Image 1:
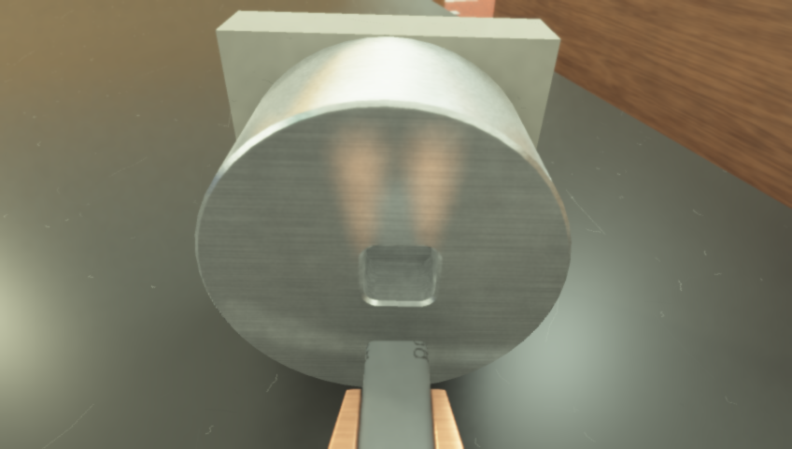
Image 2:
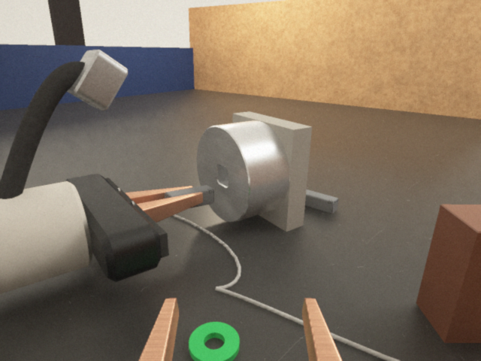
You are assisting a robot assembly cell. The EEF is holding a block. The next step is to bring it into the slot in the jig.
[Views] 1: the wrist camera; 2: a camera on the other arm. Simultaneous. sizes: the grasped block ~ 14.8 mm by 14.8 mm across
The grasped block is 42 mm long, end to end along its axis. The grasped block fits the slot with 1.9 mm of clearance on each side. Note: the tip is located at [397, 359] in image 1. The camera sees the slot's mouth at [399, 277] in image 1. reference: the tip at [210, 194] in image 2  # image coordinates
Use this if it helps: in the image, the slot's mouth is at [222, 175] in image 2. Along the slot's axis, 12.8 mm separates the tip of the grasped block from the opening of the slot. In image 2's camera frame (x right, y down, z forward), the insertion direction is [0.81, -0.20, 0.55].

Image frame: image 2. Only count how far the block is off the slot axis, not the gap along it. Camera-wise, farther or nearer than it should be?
Farther
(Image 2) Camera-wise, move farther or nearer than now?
Nearer
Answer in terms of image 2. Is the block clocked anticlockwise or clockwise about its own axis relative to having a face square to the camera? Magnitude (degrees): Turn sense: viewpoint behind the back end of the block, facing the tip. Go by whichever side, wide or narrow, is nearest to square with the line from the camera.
Hard to tell from this view: somewhere between 46° clockwise and 17° clockwise. A closer look or another angle would help.
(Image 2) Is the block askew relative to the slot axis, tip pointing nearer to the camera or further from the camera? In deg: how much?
Further, 1°
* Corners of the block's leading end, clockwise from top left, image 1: [369, 340], [424, 341], [422, 377], [371, 377]
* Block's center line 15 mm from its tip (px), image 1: [396, 412]
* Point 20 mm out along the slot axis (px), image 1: [400, 340]
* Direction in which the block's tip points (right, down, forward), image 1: [0.01, -0.54, 0.84]
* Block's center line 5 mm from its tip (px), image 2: [205, 195]
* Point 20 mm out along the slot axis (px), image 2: [203, 179]
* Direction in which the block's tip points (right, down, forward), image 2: [0.82, -0.14, 0.56]
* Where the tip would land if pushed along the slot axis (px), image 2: [222, 191]
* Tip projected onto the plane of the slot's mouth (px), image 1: [396, 320]
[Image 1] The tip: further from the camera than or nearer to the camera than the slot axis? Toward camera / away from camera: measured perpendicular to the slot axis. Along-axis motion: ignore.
Further
